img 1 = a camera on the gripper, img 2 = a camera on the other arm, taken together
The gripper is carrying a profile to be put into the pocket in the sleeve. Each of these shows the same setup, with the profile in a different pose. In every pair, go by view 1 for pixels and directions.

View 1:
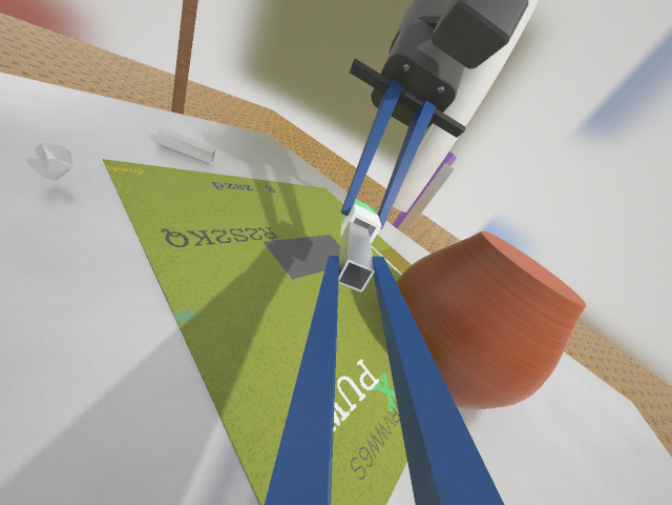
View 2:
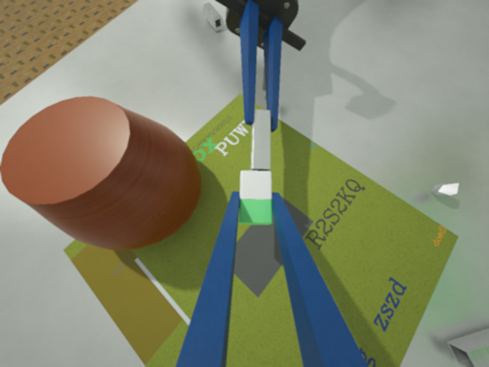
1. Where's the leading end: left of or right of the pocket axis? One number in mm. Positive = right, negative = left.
-4
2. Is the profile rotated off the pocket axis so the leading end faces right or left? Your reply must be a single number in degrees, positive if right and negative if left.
1
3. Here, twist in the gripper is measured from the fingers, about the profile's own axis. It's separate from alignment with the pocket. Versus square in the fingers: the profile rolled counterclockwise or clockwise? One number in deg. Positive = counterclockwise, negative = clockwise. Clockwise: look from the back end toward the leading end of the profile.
-24
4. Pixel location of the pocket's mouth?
[360, 232]
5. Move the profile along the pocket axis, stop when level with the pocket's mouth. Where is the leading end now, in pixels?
[354, 232]
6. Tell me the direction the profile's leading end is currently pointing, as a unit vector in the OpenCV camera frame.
[0.06, -0.46, 0.89]
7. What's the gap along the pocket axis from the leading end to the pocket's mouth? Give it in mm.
4 mm

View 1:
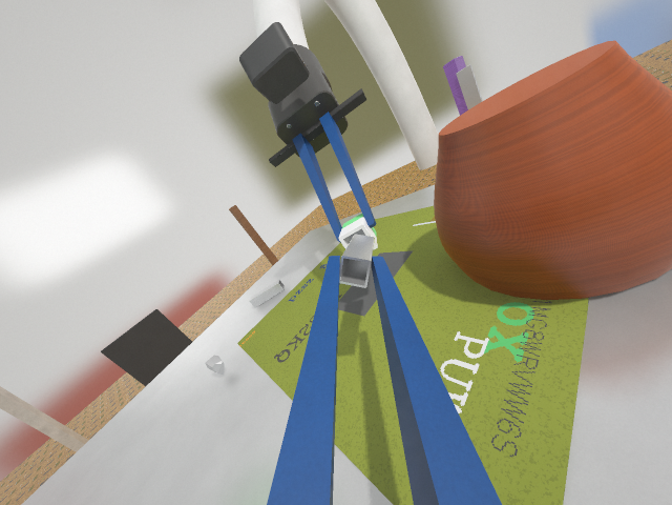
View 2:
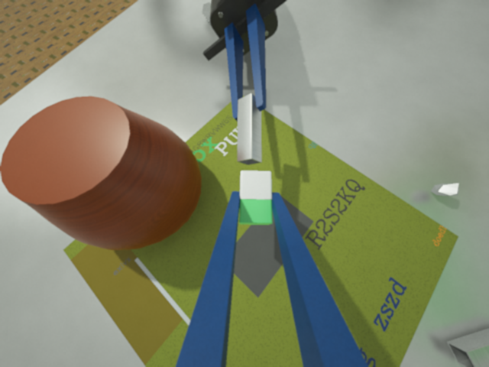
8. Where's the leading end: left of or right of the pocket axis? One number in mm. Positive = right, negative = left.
4
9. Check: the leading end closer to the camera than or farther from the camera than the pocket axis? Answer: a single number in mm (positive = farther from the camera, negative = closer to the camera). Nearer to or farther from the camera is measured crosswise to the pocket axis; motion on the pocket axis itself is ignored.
-3
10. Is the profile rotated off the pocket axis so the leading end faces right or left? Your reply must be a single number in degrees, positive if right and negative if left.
4
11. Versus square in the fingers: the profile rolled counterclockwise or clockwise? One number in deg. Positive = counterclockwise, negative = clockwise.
-7
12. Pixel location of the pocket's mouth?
[357, 242]
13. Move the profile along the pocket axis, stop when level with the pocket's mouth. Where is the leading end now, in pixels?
[363, 240]
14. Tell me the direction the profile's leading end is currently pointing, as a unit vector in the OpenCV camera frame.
[0.19, -0.27, 0.94]
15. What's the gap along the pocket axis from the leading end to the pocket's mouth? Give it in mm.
12 mm

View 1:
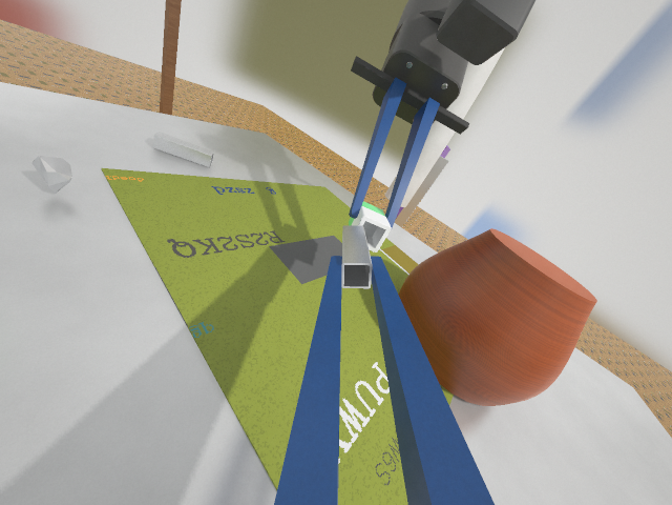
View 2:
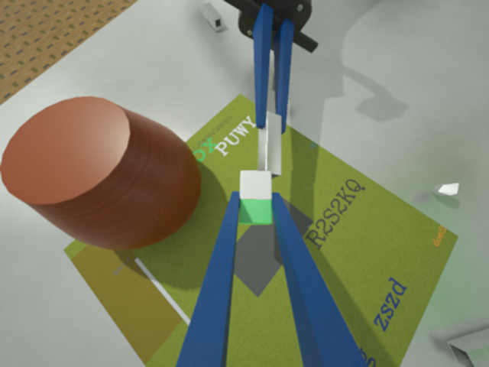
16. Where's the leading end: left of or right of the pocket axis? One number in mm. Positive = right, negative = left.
-12
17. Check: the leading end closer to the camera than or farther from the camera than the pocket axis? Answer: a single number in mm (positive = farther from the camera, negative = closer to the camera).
-3
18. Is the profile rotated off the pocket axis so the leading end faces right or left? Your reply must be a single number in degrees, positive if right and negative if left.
0
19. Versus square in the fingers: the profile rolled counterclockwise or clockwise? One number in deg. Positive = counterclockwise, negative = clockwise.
0
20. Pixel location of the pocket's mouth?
[370, 235]
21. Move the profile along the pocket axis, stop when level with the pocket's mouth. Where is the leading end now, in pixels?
[352, 234]
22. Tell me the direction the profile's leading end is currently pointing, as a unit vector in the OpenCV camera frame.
[0.03, -0.44, 0.90]
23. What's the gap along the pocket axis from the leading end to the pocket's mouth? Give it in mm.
2 mm
